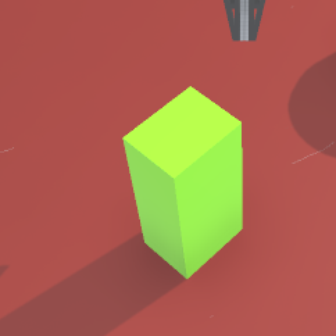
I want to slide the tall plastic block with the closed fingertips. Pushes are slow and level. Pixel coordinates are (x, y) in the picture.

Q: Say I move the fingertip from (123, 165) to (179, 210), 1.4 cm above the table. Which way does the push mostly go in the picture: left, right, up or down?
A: right

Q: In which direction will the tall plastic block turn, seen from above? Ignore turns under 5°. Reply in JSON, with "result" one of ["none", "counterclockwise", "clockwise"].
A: {"result": "none"}
